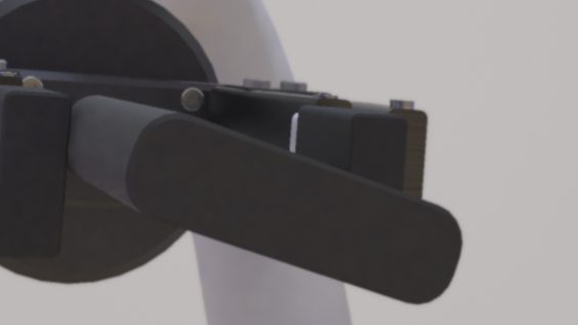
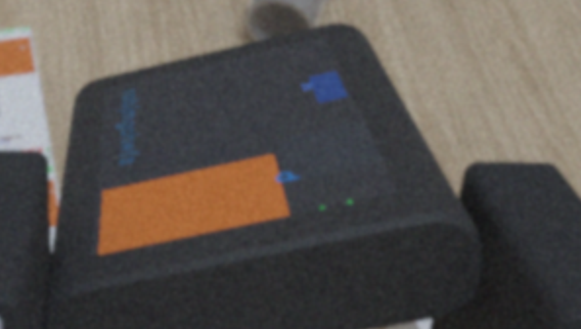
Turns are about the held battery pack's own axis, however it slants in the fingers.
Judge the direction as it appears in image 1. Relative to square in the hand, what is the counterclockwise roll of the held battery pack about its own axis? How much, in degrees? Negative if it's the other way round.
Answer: -16

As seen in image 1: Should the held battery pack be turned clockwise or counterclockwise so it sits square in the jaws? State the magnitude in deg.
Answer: Counterclockwise, 16°

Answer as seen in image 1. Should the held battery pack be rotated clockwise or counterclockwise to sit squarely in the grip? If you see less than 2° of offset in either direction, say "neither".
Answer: Counterclockwise

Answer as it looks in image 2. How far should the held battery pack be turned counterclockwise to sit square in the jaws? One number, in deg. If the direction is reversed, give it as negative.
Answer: -16
